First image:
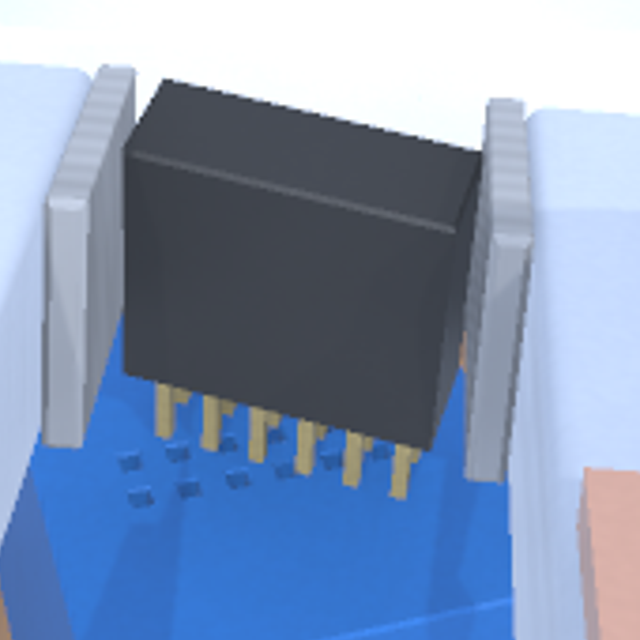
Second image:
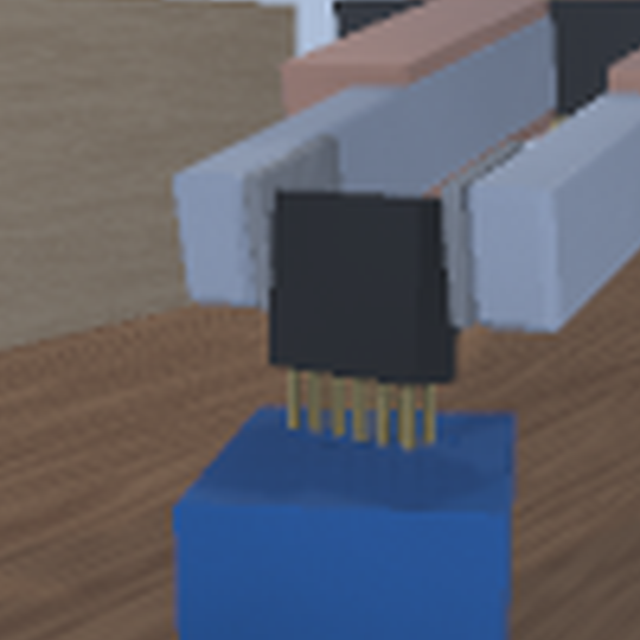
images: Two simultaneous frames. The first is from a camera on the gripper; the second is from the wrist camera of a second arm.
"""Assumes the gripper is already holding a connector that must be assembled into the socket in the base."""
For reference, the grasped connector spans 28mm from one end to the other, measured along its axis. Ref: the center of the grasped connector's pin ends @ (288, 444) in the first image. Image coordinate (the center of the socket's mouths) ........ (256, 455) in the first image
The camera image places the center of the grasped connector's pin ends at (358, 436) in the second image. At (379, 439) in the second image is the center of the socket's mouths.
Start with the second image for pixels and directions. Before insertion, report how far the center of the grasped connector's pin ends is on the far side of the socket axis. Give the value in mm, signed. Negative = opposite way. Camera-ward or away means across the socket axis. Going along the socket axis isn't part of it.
0.1

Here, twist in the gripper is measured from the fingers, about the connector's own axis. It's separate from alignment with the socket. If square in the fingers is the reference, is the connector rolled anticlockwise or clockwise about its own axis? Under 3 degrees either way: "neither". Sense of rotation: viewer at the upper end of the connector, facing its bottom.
Clockwise

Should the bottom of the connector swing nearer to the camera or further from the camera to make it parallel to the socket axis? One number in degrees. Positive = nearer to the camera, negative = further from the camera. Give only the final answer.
-2.6

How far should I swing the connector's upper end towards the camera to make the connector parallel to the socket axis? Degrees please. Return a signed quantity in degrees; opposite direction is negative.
2.6

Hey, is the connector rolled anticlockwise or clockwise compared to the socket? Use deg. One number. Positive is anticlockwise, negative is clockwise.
-33.6

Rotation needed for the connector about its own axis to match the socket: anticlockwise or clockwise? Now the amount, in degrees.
Anticlockwise, 33.6 degrees

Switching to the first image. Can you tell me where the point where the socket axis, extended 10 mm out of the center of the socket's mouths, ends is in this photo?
(261, 354)

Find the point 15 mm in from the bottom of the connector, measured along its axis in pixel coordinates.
(296, 297)

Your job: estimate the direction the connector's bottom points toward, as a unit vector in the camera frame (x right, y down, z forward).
[-0.08, 0.78, 0.63]

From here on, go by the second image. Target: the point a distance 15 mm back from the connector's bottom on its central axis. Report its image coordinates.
(362, 308)

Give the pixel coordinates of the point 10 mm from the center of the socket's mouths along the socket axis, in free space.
(380, 355)

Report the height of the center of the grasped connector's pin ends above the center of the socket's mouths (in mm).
0.4 mm

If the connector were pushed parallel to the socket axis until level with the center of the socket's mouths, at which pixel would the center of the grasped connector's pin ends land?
(358, 439)

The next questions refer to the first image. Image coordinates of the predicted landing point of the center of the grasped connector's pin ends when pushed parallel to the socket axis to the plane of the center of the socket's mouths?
(288, 447)
